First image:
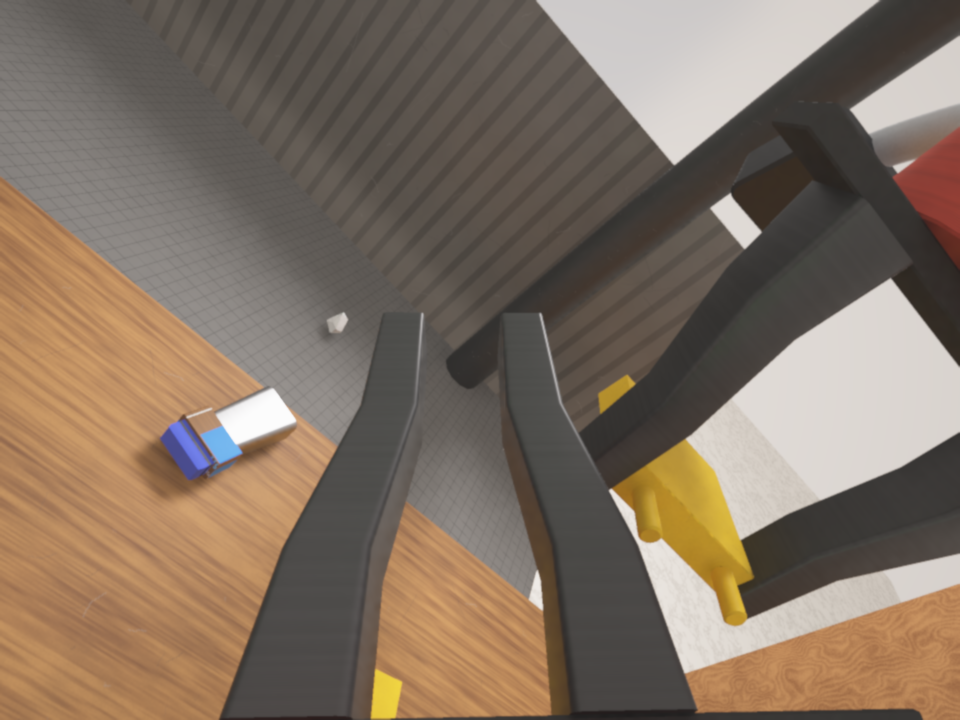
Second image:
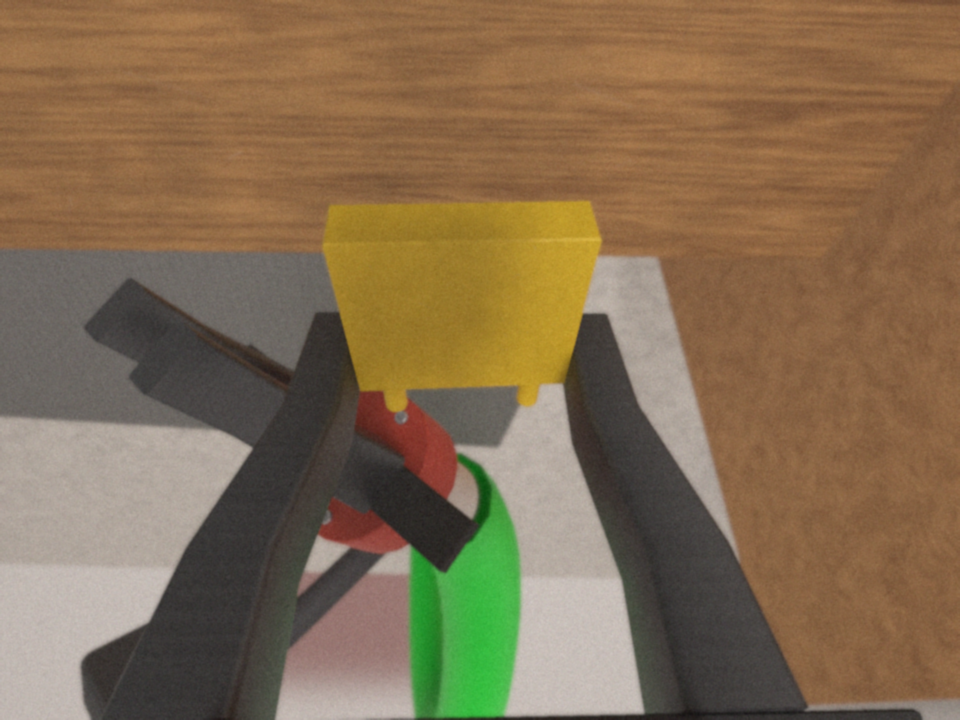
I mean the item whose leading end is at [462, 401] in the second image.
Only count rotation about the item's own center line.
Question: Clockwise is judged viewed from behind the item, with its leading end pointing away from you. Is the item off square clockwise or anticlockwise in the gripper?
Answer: Anticlockwise
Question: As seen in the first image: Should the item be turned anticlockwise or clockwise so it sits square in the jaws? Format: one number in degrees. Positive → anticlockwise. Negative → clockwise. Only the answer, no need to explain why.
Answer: 3
